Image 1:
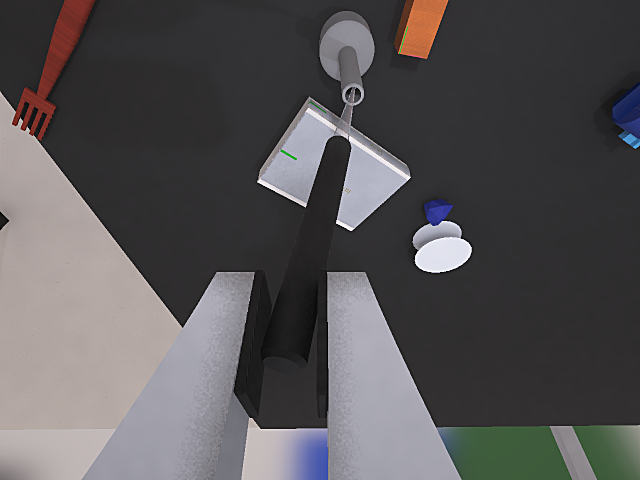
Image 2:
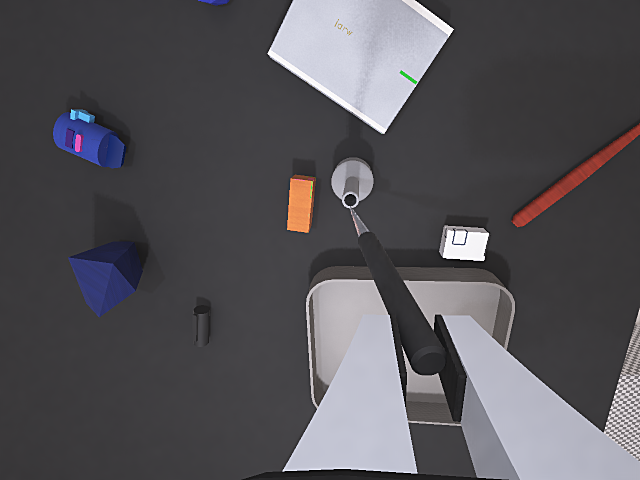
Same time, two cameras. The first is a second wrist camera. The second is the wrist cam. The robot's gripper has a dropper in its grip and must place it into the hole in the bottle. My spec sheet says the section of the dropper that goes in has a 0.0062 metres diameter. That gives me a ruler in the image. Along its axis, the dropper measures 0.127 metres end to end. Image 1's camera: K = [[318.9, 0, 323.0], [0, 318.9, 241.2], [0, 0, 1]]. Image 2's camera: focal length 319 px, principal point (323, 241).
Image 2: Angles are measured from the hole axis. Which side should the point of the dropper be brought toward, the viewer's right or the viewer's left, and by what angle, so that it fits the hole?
The viewer's right, 9.6°
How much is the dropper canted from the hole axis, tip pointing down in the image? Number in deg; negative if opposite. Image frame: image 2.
-0.8
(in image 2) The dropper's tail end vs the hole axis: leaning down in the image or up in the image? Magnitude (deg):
0.8° down
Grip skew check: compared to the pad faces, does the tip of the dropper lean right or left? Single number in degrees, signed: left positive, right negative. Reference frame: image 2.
9.5
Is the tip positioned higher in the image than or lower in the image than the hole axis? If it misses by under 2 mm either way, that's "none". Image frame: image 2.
Lower
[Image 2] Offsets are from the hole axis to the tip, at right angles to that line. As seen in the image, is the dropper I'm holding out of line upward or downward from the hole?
downward
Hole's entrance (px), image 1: (353, 95)
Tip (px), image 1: (354, 87)
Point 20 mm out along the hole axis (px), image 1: (356, 115)
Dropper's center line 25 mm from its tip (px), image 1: (347, 111)
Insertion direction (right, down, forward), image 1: [0.00, -0.74, 0.68]
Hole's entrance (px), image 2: (350, 200)
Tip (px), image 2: (350, 207)
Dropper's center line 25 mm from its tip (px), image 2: (357, 220)
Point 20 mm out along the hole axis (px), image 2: (349, 209)
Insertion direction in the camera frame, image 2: [0.10, -0.36, 0.93]
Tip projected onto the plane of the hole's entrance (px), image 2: (350, 206)
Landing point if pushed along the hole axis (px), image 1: (353, 86)
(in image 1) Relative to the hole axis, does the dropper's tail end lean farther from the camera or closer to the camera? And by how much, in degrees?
3.5° closer
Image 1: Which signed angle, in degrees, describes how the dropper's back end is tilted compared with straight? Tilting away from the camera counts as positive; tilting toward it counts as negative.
-3.5°
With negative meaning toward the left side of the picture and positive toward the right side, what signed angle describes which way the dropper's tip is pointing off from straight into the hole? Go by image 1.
+8.9°
